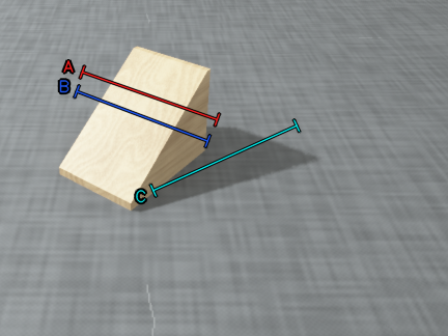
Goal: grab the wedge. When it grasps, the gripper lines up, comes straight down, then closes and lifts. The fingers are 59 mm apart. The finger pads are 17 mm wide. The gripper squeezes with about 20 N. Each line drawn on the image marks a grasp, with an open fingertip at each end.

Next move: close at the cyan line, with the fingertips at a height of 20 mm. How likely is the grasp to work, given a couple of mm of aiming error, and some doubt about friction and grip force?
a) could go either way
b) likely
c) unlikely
c
